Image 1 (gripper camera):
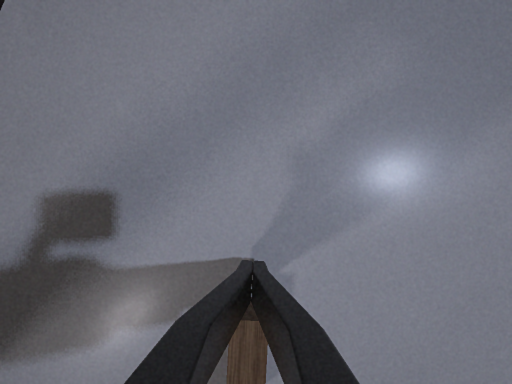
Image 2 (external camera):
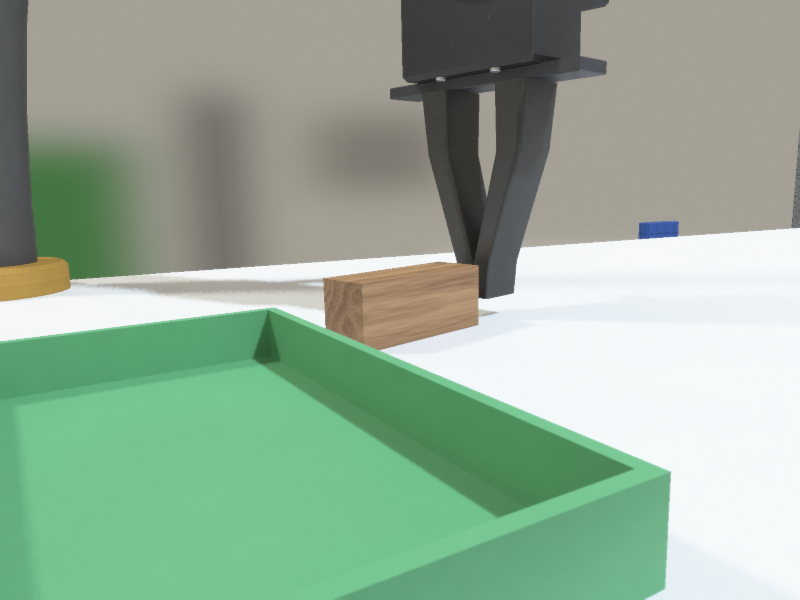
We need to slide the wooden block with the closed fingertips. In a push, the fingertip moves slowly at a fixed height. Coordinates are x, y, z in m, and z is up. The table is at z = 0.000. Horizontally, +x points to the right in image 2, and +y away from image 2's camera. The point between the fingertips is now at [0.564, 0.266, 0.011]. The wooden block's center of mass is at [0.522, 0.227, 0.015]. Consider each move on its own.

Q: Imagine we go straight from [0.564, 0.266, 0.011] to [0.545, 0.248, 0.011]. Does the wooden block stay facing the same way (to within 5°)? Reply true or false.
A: true

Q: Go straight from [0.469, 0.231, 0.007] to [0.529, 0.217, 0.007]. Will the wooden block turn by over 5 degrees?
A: Yes

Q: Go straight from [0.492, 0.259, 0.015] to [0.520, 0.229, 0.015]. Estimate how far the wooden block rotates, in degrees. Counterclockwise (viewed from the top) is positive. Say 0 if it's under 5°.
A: 0
